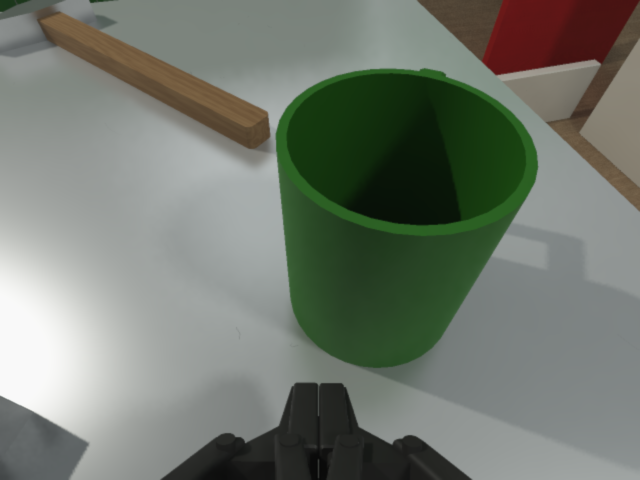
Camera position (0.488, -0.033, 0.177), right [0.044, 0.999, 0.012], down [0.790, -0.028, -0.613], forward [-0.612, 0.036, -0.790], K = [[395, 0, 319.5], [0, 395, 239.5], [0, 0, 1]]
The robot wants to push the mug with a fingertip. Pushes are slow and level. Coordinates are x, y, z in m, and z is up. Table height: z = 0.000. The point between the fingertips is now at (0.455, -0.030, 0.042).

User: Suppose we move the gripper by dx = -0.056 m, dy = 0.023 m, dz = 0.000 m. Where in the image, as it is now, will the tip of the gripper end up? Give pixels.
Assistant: (368, 266)

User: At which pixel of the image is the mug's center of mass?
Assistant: (384, 229)

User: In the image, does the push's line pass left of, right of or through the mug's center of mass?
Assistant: Through it

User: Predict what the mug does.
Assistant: It slides along with almost no turn.

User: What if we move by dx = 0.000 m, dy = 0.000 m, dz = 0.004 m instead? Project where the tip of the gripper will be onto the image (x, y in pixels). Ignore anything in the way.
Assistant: (318, 411)

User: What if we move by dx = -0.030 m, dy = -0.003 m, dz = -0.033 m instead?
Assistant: (308, 360)

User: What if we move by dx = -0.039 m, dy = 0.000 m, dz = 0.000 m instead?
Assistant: (314, 306)

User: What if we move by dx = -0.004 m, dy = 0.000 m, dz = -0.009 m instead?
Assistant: (317, 409)

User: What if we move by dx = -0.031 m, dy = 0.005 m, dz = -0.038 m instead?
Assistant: (327, 362)

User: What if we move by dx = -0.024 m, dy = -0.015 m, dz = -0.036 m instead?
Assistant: (280, 378)

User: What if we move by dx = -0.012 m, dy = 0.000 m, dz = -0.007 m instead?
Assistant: (316, 382)
